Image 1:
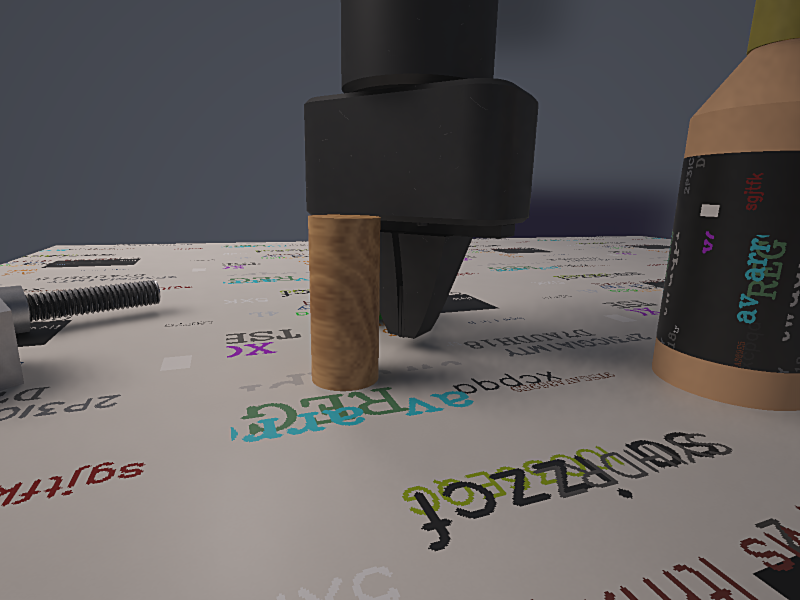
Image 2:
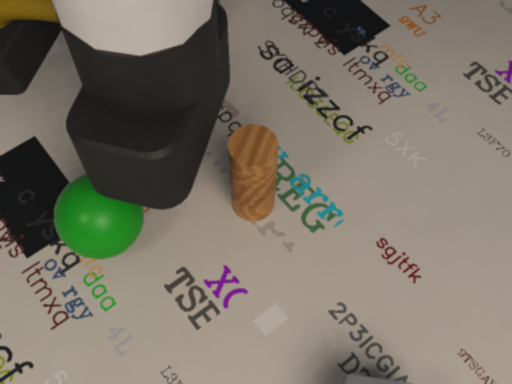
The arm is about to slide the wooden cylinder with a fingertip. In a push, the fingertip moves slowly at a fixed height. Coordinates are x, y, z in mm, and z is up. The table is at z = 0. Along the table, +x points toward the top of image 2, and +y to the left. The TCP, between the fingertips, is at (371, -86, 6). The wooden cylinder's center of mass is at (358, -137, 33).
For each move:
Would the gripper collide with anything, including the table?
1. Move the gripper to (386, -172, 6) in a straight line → Yes
